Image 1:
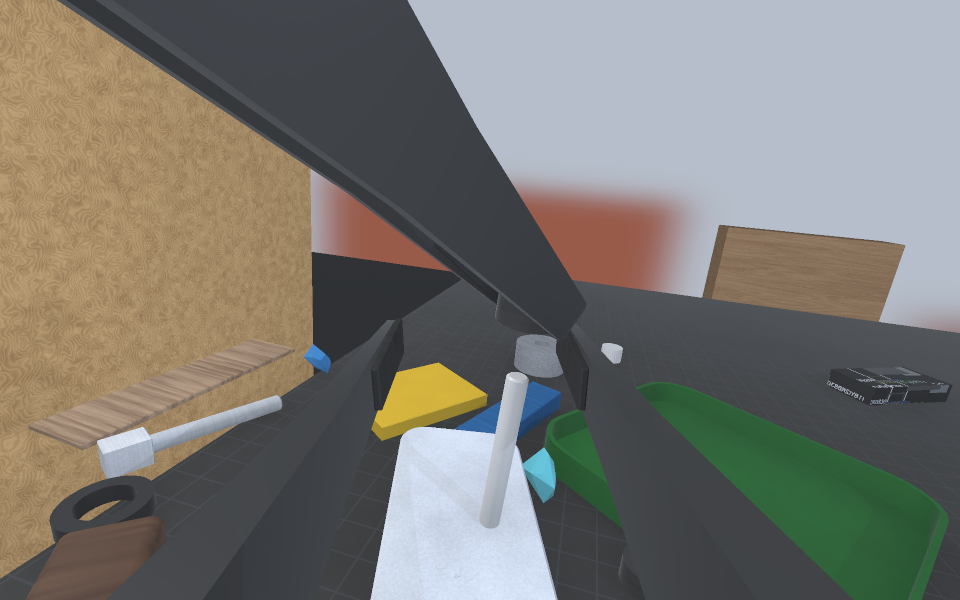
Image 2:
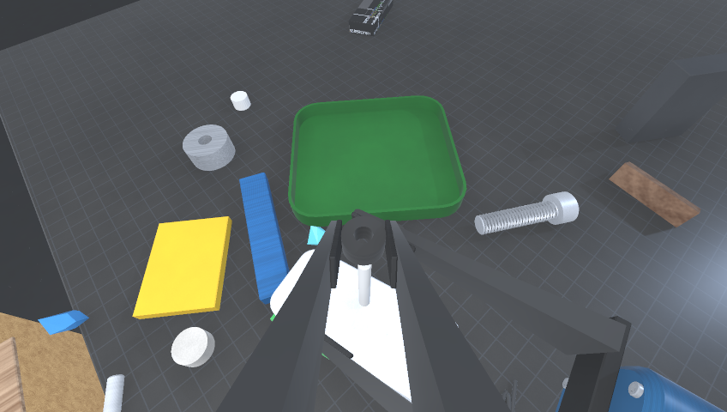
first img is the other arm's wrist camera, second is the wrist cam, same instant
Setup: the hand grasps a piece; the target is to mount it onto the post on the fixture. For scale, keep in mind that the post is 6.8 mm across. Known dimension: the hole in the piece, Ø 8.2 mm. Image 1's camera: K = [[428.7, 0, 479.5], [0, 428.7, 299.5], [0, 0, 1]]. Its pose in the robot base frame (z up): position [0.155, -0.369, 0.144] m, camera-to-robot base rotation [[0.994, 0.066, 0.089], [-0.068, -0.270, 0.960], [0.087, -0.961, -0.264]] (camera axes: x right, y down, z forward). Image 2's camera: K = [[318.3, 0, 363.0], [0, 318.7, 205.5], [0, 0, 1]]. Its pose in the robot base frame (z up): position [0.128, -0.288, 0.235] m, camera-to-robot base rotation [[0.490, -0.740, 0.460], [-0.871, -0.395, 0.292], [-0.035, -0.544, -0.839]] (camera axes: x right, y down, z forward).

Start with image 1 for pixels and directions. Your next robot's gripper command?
It's lined up and straight, so guide it straight on.
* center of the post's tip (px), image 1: (517, 375)
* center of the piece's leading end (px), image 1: (527, 323)
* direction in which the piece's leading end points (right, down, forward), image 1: [-0.16, 0.95, 0.26]
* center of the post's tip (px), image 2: (364, 263)
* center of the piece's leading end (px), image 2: (363, 246)
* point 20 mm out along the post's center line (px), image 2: (364, 242)
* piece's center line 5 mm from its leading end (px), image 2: (363, 240)
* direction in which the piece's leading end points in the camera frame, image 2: [0.00, 0.59, 0.80]
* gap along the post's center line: 16.5 mm
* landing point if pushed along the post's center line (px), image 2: (363, 263)
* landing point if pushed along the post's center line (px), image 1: (516, 375)
